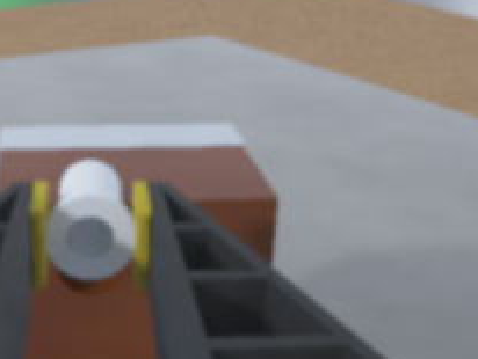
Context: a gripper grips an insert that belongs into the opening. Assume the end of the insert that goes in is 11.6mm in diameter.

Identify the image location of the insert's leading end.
[90, 188]
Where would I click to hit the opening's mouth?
[92, 264]
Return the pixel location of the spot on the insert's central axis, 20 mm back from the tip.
[90, 229]
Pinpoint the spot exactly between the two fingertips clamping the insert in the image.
[90, 218]
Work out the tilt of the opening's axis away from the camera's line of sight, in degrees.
26.4 degrees
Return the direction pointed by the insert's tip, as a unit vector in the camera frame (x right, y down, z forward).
[0.00, -0.32, 0.95]
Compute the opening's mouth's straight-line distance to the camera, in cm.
17.5 cm
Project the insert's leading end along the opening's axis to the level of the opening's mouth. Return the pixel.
[90, 186]
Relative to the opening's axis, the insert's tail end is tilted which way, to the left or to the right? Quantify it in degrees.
left, 3.0 degrees
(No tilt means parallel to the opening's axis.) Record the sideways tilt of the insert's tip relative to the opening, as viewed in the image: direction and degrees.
Right, 3.0°
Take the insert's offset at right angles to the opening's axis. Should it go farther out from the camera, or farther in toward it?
Farther out from the camera, 17 mm.
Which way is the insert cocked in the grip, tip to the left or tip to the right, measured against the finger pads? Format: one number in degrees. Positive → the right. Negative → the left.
0.0
